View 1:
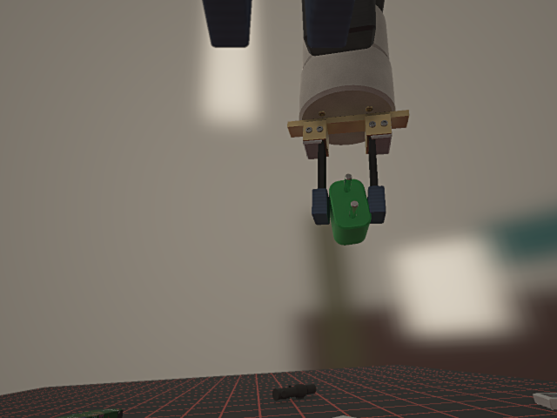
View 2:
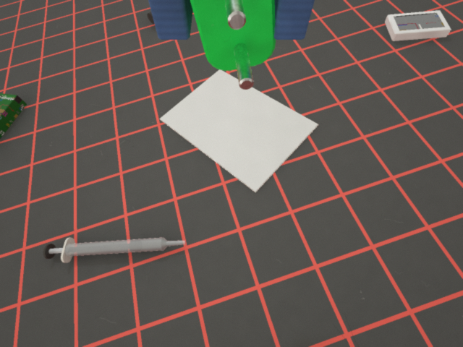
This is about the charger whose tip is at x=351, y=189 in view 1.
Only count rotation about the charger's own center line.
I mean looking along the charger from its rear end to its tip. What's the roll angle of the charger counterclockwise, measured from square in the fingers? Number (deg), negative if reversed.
-9.5

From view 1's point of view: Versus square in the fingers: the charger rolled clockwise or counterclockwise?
Counterclockwise

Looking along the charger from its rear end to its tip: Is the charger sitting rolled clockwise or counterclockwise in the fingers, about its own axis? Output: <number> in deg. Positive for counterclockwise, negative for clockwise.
-9.5

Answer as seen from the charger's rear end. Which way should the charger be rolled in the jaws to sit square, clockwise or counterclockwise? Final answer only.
Counterclockwise
